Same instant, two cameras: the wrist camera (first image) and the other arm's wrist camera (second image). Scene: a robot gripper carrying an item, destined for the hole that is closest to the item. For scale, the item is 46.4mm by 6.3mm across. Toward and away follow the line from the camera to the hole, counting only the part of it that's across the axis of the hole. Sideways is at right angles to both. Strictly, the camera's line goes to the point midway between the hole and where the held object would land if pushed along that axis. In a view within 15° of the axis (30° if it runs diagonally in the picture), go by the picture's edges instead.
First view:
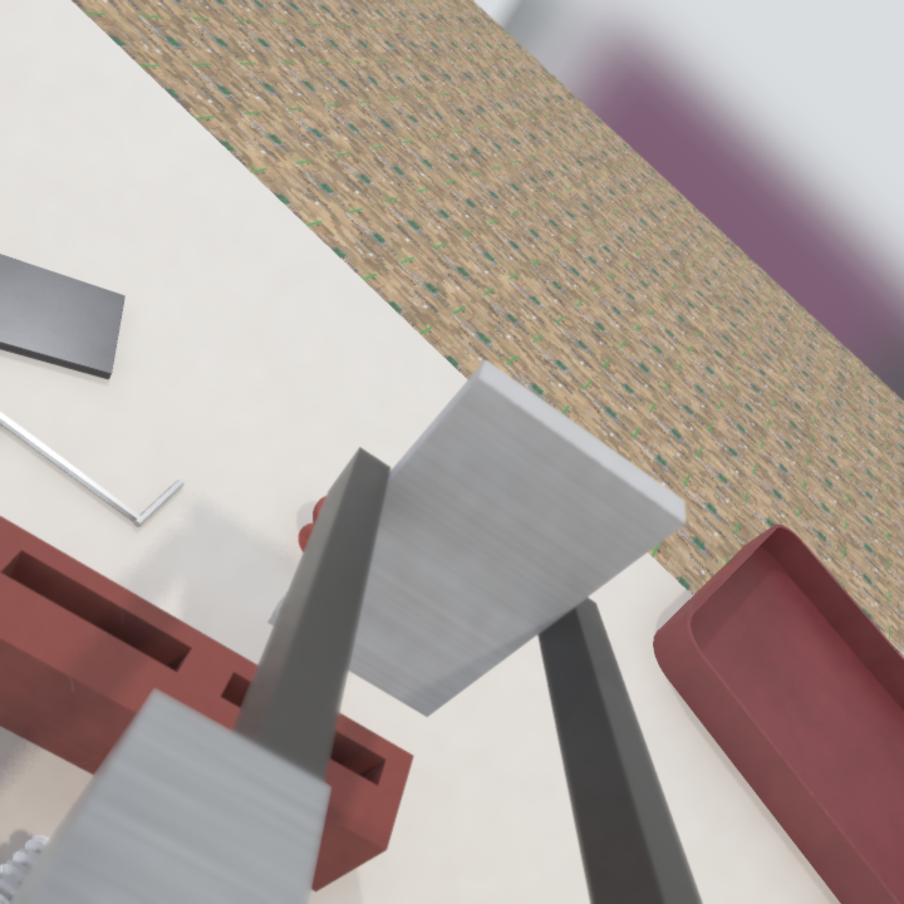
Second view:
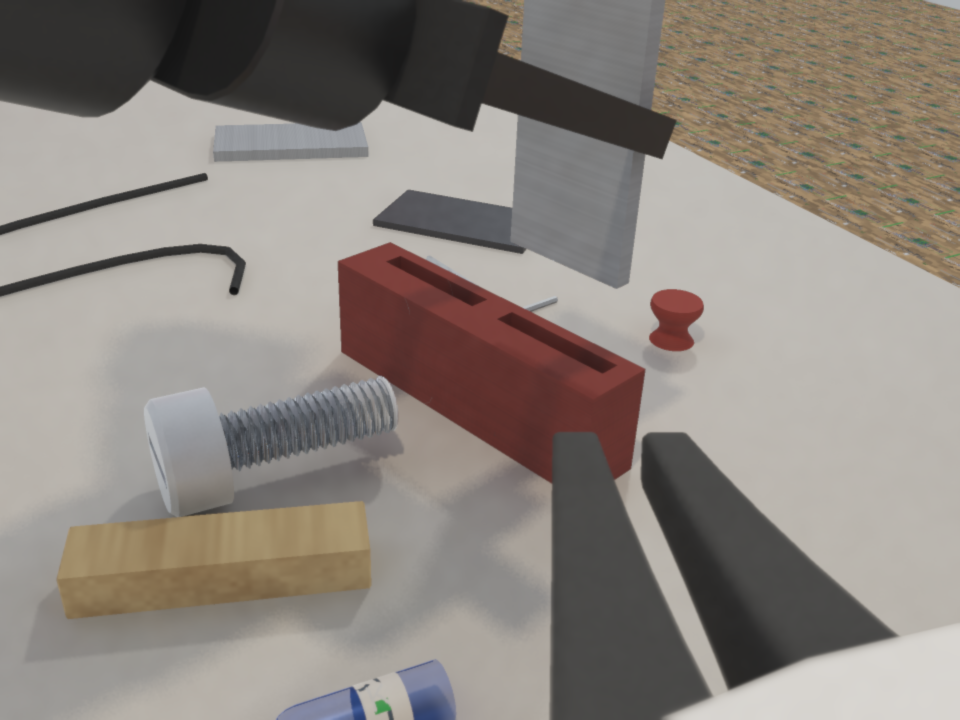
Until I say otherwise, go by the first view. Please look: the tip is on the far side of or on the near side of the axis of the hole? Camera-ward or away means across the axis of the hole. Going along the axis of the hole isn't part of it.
far side
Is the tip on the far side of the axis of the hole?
yes
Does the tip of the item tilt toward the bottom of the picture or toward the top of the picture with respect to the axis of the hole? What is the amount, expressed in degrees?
0°
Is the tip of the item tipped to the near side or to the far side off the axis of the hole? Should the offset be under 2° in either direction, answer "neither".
neither
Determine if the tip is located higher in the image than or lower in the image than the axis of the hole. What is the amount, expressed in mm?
4.8 mm higher
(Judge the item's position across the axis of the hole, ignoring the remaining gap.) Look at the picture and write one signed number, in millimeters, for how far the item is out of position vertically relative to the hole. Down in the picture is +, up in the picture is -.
-4.8 mm
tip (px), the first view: (352, 661)
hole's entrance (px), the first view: (306, 729)
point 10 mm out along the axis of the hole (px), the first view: (323, 714)
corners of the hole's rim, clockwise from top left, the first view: (233, 671), (386, 759), (377, 785), (220, 696)
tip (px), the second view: (567, 262)
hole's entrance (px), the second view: (555, 341)
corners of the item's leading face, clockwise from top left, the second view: (510, 242), (522, 237), (629, 283), (616, 289)
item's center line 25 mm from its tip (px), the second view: (574, 191)
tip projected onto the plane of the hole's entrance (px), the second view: (561, 332)
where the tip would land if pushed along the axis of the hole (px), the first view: (306, 704)
